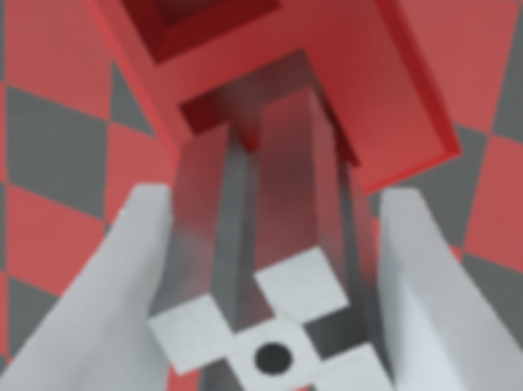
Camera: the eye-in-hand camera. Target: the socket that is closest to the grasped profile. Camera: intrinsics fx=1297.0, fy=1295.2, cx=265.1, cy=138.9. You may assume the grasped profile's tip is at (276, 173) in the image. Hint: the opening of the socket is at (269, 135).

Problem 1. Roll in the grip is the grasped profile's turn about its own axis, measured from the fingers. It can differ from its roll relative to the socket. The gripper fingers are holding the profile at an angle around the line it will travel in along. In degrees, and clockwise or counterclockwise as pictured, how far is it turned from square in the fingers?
27 degrees, counterclockwise
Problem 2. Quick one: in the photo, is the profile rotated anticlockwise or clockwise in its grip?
It's rotated anticlockwise in its grip.
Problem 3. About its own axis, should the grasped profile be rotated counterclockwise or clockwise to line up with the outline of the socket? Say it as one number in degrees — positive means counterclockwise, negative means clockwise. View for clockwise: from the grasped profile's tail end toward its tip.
0
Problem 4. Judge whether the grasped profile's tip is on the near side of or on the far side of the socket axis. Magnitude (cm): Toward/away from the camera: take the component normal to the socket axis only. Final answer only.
far side, 0.2 cm
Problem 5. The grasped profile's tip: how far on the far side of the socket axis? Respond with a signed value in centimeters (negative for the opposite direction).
0.2
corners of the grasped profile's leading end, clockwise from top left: (181, 143), (310, 85), (369, 203), (244, 257)
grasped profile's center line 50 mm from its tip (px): (273, 358)
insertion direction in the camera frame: [0.01, -0.37, 0.93]
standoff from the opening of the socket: 1.1 cm
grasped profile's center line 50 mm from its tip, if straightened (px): (273, 358)
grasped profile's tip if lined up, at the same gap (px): (269, 163)
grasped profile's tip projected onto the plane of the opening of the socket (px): (276, 145)
